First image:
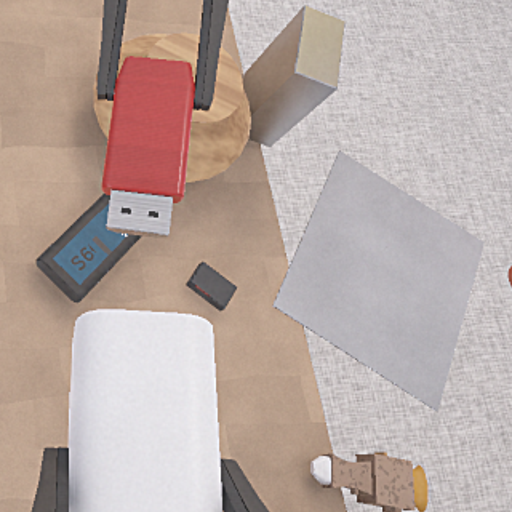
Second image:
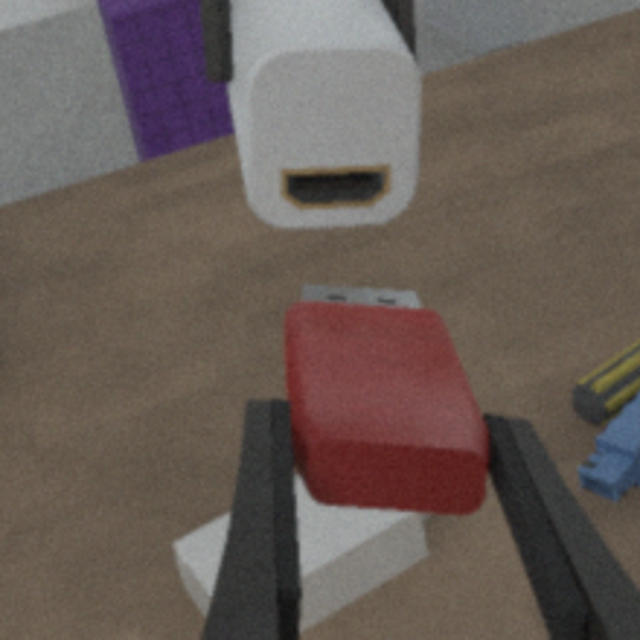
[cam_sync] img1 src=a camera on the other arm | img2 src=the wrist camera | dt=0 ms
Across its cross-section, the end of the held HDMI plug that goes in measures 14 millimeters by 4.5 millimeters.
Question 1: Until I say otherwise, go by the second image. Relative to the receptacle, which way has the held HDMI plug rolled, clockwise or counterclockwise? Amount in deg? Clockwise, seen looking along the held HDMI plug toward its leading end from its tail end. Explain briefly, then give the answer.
Across its leading end, its midline runs from (301, 300) to (413, 308)
Matched to the receptacle, that would run from (301, 304) to (413, 304)
So it's rolled about 4° clockwise
Answer: 4° clockwise

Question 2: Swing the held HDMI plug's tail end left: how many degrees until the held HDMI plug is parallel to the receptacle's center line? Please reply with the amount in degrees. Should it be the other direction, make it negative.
-1

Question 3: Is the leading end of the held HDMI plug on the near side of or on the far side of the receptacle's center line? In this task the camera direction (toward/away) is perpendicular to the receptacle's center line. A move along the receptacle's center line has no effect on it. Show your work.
The second image: leading end at (357, 304), receptacle at (335, 187)
The first image: leading end at (137, 233), receptacle at (131, 344)
Let g be the gap along the axis, d the offset away from the second image's camera, and s the offset to the right in the second image
s ≈ -1.9 mm
In the second image it looks 14.4 mm out along the axis: 0.49 g + 0.87 d + 0.01 s = 14.4
In the first image it looks 24.7 mm out along the axis: 0.96 g - 0.25 d + 0.11 s = 24.7
Solving: g = 26.4 mm, d = 1.7 mm
Answer: Far side

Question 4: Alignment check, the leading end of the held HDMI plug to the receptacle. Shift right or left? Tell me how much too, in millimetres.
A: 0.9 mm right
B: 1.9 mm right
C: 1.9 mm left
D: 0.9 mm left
B

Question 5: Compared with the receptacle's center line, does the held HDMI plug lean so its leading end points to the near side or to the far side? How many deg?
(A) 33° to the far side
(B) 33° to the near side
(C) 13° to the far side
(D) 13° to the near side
C

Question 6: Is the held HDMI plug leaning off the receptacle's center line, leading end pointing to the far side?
Yes
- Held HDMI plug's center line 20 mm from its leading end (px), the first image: (147, 150)
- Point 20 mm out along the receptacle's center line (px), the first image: (132, 254)
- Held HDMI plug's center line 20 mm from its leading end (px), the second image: (372, 372)
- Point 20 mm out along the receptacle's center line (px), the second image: (359, 261)
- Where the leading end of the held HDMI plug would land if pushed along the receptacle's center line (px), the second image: (326, 201)
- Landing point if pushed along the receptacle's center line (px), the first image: (137, 347)

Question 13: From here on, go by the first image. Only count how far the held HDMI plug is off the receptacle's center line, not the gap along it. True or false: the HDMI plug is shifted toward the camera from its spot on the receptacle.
False

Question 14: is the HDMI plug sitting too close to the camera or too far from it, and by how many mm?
too far from the camera, 2.3 mm

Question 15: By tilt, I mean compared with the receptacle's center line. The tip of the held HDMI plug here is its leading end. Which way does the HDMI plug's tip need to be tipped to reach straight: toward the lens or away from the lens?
Toward the lens, by 12°.

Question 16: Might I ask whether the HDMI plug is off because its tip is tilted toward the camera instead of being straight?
No

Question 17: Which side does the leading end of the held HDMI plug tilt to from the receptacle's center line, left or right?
Left

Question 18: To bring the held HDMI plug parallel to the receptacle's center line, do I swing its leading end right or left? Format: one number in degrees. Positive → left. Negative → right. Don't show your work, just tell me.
-7
